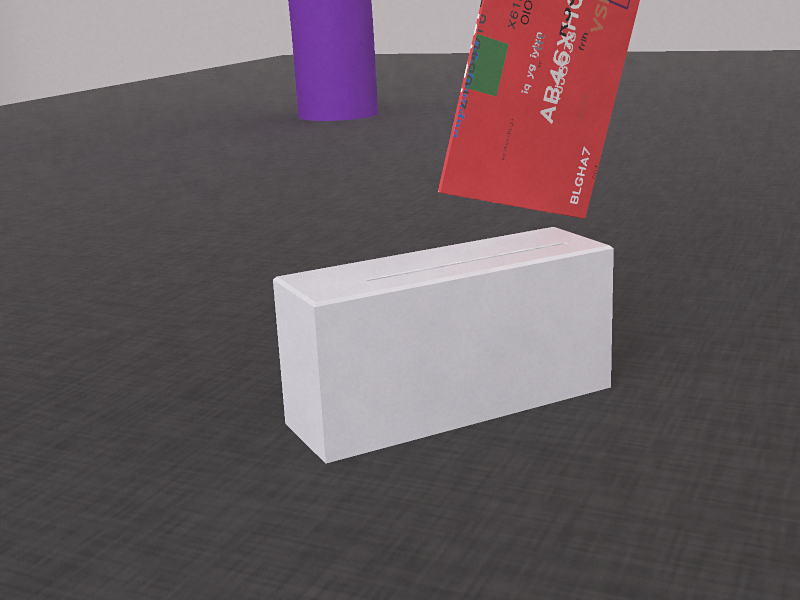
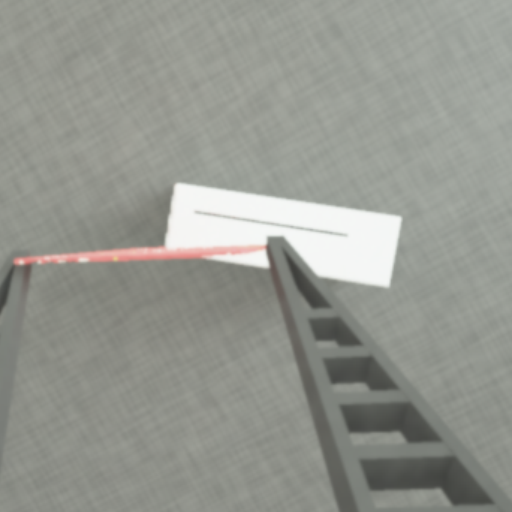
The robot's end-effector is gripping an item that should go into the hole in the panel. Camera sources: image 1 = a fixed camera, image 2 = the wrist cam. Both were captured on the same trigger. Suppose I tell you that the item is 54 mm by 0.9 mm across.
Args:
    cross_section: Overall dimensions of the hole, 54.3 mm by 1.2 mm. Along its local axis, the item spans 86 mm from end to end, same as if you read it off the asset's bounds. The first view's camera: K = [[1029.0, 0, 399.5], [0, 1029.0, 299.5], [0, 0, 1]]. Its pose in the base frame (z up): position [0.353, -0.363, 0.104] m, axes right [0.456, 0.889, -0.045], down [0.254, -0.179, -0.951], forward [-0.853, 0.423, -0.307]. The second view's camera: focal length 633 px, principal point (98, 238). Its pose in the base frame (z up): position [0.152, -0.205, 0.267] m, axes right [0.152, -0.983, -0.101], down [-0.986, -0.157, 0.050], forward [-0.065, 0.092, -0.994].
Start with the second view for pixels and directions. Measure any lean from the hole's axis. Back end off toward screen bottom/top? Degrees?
Toward screen top, 1.9°
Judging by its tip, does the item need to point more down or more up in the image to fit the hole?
up
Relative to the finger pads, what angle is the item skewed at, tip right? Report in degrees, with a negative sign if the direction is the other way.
+18.9
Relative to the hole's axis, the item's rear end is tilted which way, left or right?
Left
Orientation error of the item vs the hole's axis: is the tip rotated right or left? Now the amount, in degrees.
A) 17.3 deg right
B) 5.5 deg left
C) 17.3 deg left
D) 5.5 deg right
A
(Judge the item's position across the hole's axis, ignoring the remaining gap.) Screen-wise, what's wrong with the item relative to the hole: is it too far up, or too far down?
It's too far down on the screen.
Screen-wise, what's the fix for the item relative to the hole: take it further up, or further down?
Take it further up on the screen.
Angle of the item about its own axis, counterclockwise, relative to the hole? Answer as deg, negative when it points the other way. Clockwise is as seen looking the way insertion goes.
+12.3
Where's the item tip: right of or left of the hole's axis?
Left
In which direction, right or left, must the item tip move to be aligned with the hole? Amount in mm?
Right, 21.7 mm
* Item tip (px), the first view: (516, 206)
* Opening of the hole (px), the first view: (470, 260)
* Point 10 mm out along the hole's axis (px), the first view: (469, 219)
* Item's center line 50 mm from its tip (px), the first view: (564, 5)
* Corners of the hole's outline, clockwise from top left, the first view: (370, 278), (560, 242), (563, 243), (372, 279)
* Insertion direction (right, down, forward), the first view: [0.05, 0.95, 0.31]
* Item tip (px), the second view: (209, 247)
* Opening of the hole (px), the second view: (270, 223)
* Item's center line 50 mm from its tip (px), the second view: (167, 252)
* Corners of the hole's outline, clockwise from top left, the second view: (197, 210), (345, 233), (344, 237), (196, 214)
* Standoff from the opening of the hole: 8.1 mm
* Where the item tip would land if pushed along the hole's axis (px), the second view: (208, 245)
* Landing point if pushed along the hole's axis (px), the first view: (516, 237)
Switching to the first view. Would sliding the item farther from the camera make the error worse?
Yes
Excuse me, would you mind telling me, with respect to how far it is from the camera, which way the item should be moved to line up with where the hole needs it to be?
Nearer the camera
